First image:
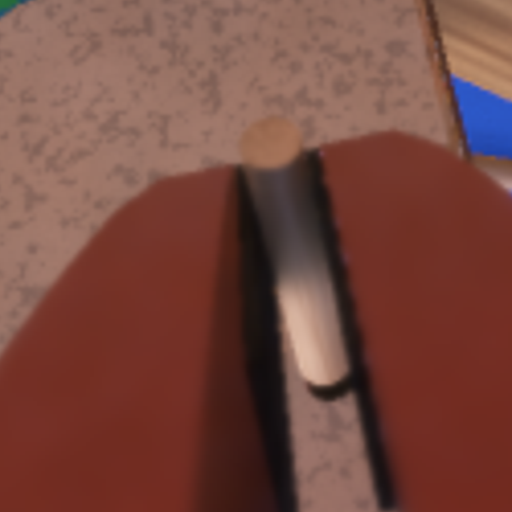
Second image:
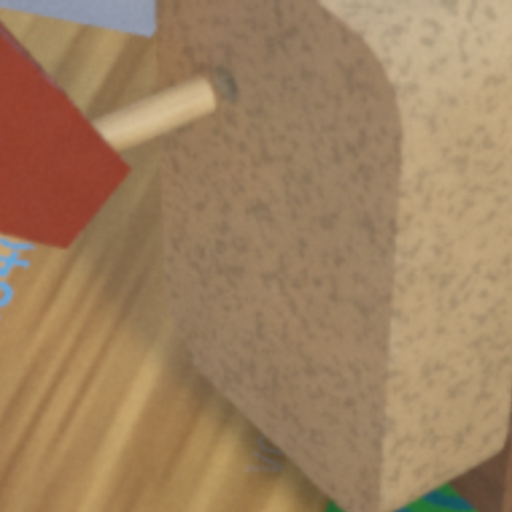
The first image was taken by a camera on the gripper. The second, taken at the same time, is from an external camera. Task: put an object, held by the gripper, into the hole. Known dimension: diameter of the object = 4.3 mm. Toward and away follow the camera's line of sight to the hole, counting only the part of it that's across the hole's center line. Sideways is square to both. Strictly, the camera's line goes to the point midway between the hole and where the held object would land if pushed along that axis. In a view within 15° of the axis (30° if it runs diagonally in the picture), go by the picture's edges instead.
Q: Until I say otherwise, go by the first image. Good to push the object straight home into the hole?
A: No. Swing the object's rear end 6 degrees left, pivoting on its tip. Then guide it straight in.
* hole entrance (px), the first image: [330, 376]
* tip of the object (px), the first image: [324, 362]
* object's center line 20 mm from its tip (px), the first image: [292, 233]
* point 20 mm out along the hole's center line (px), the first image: [275, 268]
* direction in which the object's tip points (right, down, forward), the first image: [0.17, 0.58, 0.80]
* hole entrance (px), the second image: [226, 84]
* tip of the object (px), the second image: [205, 94]
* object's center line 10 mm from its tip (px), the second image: [129, 126]
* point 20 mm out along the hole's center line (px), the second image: [82, 153]
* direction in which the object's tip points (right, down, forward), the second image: [0.88, -0.43, 0.22]
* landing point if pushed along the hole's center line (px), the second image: [226, 84]
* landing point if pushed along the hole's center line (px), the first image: [331, 376]
